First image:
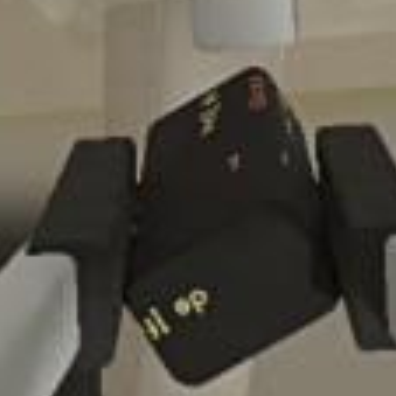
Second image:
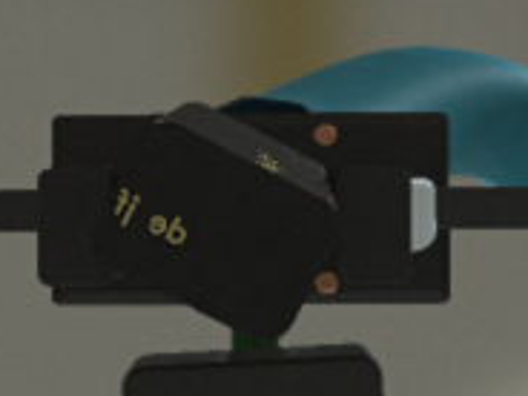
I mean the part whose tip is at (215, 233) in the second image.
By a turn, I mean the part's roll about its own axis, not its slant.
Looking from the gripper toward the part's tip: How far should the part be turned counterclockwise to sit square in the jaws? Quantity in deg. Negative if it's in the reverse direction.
-28

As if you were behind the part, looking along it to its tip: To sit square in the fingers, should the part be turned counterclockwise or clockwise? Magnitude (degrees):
clockwise, 28°

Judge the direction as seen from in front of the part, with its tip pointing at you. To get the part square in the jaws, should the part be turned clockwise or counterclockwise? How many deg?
counterclockwise, 28°

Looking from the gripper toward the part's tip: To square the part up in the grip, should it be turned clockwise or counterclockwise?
clockwise
